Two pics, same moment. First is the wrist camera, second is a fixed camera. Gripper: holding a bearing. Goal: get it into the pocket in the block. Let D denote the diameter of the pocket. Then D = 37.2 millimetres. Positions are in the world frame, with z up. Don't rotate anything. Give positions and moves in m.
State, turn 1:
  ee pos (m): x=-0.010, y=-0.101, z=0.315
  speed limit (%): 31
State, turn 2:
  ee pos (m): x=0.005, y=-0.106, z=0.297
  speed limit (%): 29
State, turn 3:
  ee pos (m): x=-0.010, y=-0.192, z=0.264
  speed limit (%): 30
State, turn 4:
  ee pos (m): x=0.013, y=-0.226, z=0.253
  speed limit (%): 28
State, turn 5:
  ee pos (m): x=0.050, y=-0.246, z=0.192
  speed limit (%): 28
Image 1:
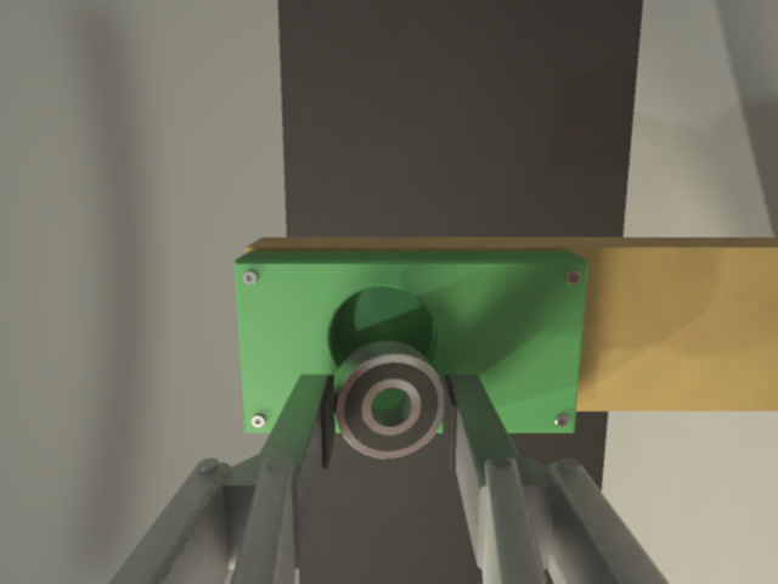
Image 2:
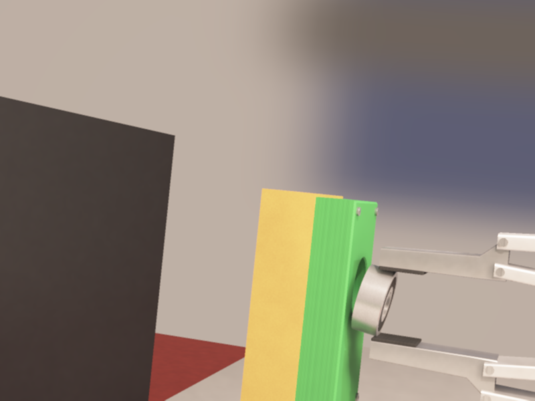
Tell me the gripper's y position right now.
-0.246

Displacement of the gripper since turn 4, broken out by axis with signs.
x=0.037, y=-0.020, z=-0.061
